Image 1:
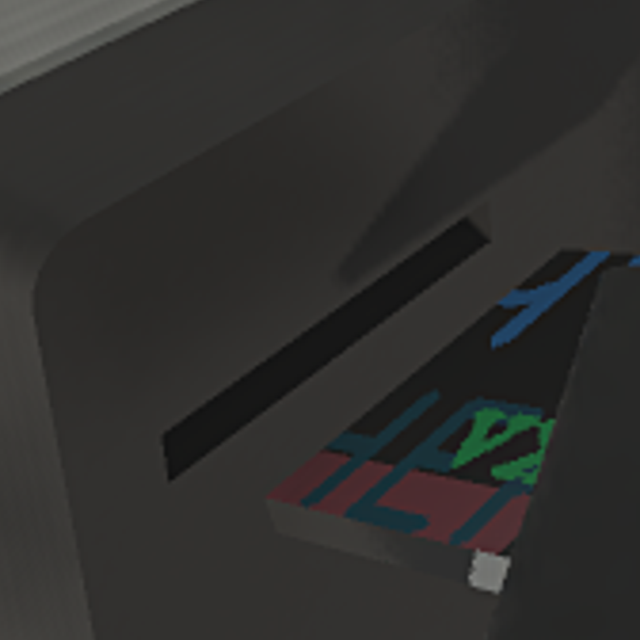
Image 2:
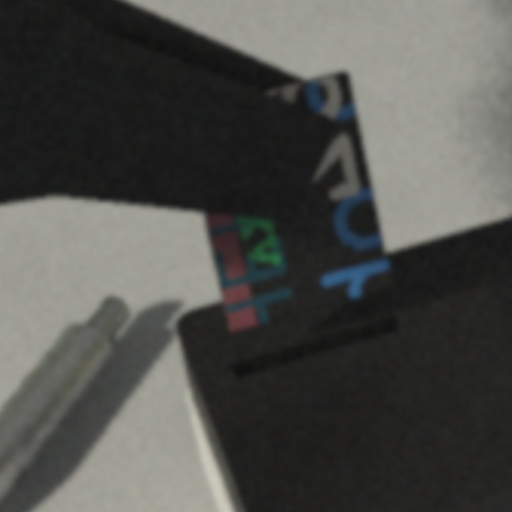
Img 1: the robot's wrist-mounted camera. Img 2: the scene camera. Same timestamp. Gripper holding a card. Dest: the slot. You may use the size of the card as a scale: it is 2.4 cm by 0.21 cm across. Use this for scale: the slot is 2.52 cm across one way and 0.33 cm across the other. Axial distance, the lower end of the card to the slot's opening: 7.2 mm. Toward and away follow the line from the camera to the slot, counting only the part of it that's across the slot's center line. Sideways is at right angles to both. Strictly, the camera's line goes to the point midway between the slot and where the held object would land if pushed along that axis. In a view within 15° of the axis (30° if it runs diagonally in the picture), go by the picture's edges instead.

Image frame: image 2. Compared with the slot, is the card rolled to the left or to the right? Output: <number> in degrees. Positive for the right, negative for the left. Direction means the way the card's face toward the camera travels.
0
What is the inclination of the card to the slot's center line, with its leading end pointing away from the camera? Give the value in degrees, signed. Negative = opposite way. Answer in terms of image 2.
-19
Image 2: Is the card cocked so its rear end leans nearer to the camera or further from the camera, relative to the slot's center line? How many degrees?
19° further
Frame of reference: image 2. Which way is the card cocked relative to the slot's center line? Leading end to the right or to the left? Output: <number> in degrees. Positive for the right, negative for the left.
2
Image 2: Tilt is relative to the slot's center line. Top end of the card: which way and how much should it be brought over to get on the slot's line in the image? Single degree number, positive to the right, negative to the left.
2°
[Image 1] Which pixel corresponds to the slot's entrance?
(344, 327)
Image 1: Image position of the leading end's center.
(432, 375)
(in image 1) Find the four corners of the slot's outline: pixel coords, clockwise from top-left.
(161, 434), (488, 199), (491, 240), (168, 483)
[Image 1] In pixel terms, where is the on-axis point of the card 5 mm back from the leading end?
(491, 384)
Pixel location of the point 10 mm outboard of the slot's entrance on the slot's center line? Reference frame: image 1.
(464, 394)
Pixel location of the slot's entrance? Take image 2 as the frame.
(317, 346)
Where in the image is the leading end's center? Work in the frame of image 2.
(311, 307)
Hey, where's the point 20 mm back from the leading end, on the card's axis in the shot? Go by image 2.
(282, 174)
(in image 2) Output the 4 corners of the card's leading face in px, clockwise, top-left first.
(228, 328), (389, 283), (393, 287), (231, 332)
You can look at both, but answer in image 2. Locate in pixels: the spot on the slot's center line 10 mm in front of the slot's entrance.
(307, 292)
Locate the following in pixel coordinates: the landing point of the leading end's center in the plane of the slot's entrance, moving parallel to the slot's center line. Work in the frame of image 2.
(318, 346)
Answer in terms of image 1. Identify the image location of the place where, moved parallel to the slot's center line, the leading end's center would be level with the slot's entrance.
(347, 327)
